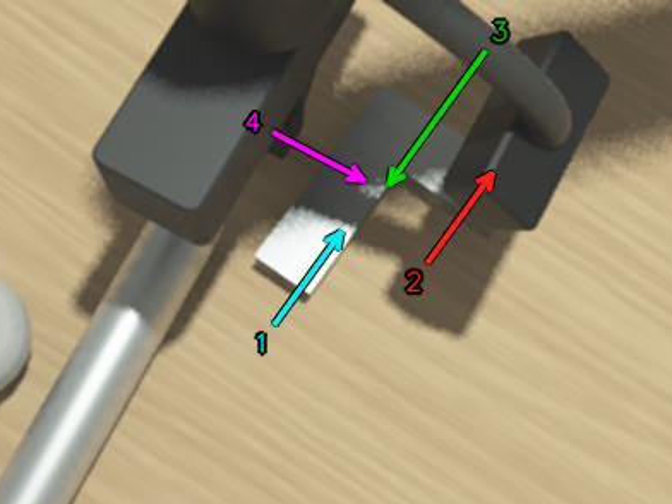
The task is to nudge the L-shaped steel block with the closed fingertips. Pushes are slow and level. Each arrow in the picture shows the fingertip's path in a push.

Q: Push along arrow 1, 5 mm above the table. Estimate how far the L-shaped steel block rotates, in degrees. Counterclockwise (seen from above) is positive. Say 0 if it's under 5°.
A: 0
